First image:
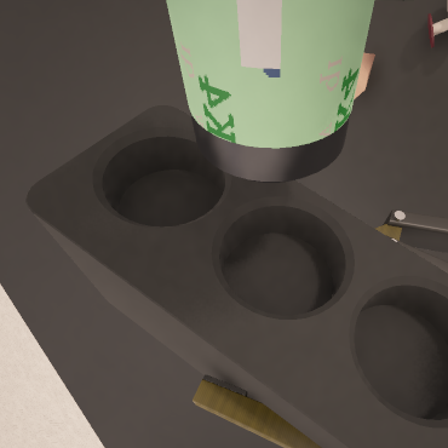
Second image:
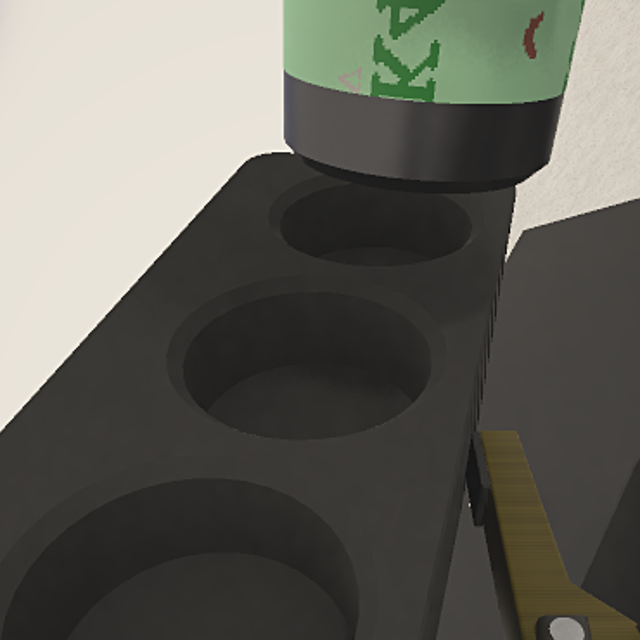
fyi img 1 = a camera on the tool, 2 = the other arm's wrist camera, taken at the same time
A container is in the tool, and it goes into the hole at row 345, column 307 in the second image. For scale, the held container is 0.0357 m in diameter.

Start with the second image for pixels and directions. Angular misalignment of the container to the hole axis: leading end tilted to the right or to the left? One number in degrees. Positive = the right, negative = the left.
-3.3
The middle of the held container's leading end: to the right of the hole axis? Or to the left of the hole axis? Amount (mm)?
14.9 mm right
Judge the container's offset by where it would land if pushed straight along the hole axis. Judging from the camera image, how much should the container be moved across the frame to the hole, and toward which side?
14.9 mm toward the left
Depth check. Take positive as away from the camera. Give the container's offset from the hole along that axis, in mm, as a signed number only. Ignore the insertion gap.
+12.5
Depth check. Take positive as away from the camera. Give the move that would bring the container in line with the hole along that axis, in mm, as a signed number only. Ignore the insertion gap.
-12.5
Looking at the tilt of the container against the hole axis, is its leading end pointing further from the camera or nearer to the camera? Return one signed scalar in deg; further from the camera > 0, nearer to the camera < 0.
-7.2
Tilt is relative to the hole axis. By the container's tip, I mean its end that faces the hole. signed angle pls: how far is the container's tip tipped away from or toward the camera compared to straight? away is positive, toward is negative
-7.2°
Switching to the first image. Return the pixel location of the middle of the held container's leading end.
[270, 138]
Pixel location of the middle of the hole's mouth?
[284, 252]
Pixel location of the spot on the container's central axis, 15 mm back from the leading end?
[270, 73]
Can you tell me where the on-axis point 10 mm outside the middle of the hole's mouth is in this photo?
[289, 231]
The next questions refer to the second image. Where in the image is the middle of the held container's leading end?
[414, 158]
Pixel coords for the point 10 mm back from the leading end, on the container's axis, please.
[423, 75]
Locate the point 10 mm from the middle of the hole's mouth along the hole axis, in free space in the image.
[304, 285]
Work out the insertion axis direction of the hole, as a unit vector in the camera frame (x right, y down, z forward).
[0.01, 0.71, 0.70]
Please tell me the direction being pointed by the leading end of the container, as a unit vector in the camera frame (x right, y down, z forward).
[-0.05, 0.79, 0.61]
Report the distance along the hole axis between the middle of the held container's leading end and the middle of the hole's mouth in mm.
22.2 mm
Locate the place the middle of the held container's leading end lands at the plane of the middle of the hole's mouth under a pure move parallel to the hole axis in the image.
[405, 300]
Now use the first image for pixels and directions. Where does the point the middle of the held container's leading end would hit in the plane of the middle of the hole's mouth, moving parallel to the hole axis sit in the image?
[264, 199]
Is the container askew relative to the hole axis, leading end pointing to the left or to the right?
Right
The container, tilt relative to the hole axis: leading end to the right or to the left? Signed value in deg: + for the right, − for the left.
+6.2
